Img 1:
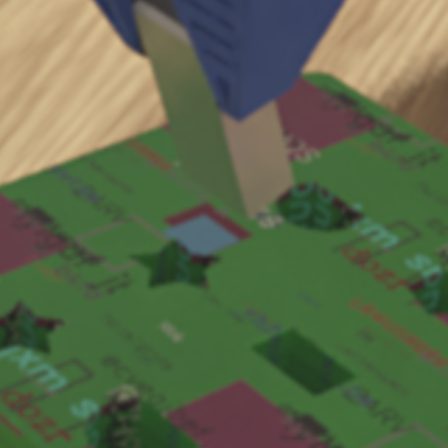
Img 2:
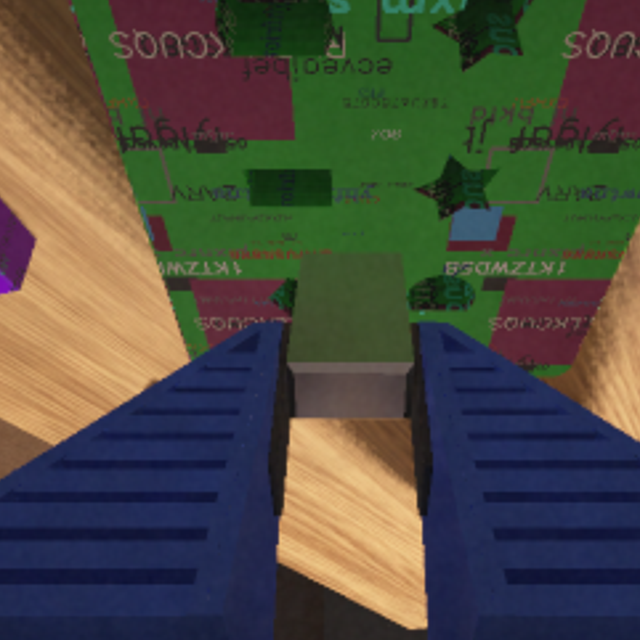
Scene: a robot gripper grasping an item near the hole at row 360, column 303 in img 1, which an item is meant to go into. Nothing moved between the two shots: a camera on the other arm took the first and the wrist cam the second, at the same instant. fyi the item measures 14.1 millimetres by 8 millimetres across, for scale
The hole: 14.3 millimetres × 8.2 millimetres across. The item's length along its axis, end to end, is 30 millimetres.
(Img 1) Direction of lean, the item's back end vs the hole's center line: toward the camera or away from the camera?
toward
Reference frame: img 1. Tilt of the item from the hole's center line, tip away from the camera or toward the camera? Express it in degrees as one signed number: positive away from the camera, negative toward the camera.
+15
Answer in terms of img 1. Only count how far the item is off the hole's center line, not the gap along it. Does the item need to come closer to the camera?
Yes.
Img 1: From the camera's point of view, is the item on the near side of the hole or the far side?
The far side.
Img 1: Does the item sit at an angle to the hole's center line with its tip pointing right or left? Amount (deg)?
15 degrees right
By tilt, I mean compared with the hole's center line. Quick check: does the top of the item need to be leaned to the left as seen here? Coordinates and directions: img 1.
No.
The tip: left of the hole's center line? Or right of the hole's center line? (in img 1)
left
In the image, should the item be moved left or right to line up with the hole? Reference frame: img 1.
Right
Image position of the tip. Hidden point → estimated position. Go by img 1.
(238, 182)
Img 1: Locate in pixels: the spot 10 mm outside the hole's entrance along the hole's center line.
(311, 299)
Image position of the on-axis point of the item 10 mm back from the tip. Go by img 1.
(223, 126)
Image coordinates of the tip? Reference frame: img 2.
(351, 275)
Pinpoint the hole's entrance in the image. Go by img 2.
(289, 189)
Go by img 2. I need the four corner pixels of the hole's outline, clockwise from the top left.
(244, 170), (331, 170), (332, 207), (250, 207)
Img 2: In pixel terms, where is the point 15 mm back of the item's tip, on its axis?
(351, 328)
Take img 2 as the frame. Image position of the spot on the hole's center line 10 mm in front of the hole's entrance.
(287, 232)
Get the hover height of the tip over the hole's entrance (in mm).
24.6
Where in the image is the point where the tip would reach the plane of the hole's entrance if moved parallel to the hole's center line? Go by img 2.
(351, 162)
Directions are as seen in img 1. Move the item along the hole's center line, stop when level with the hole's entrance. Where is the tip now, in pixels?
(224, 337)
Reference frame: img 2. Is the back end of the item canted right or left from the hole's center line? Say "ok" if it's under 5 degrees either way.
ok
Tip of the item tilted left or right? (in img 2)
Right
